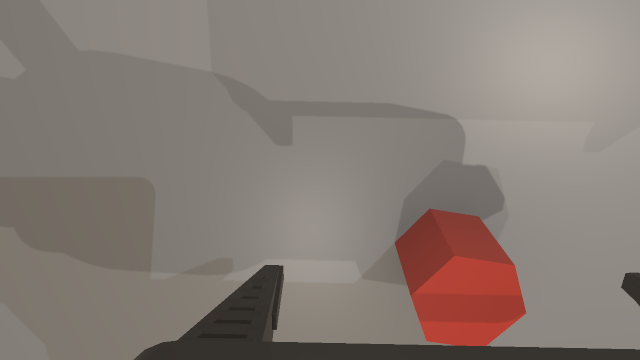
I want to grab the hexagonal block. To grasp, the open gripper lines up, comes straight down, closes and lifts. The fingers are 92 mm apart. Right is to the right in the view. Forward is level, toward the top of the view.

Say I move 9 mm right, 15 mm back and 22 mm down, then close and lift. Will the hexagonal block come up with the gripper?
Yes

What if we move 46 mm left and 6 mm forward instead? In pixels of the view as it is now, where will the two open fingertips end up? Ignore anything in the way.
(112, 254) and (457, 261)

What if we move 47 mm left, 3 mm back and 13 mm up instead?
(89, 311) and (463, 318)
